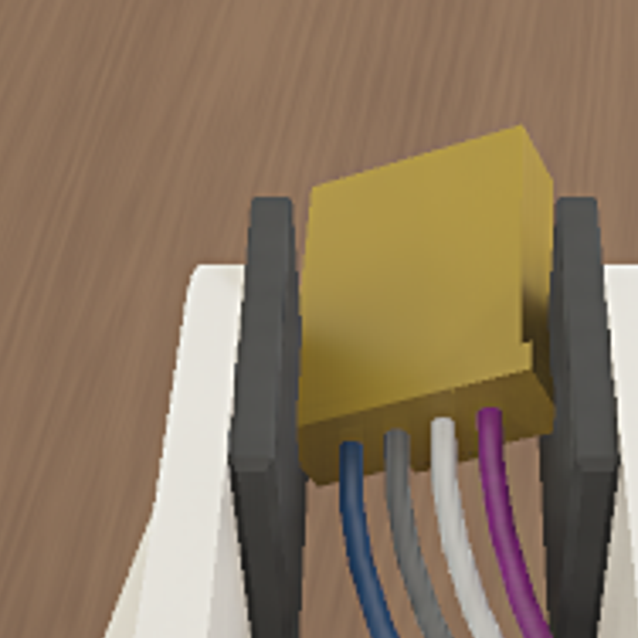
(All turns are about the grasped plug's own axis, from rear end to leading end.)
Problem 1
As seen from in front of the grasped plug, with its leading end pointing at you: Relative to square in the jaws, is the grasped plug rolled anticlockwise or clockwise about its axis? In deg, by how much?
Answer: clockwise, 24°
